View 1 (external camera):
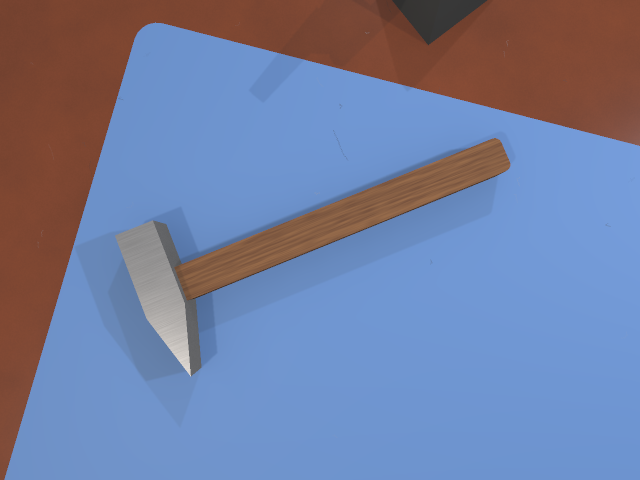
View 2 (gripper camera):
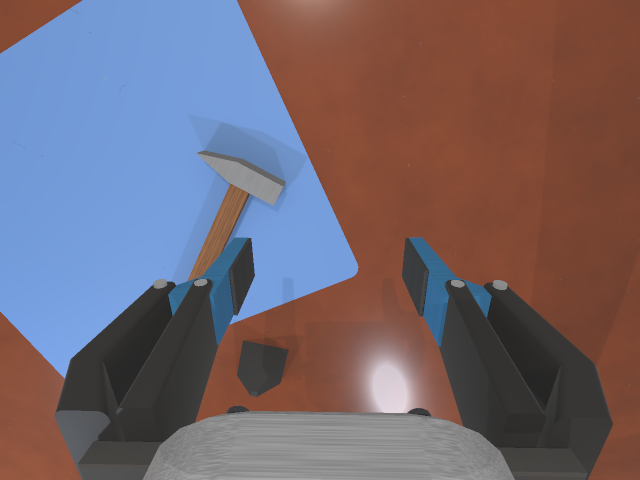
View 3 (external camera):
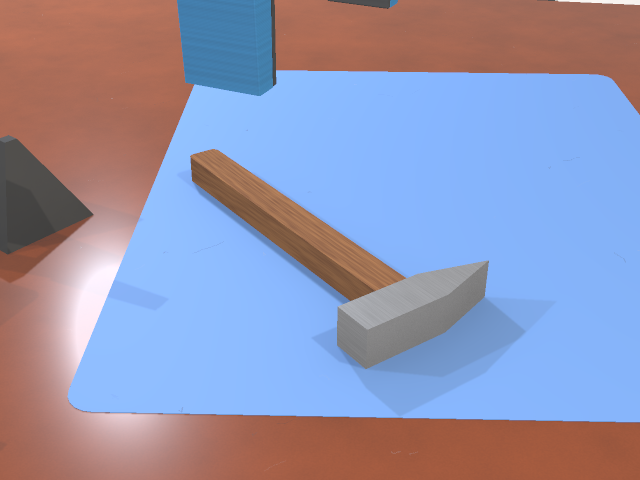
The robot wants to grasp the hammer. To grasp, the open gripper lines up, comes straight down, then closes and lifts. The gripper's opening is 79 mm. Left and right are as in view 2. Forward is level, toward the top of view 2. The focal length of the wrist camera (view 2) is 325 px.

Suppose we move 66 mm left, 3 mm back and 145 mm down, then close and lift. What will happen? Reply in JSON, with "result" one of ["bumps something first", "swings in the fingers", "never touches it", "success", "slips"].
{"result": "success"}

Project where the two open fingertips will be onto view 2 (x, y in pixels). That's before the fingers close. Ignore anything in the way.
(217, 194) and (300, 194)
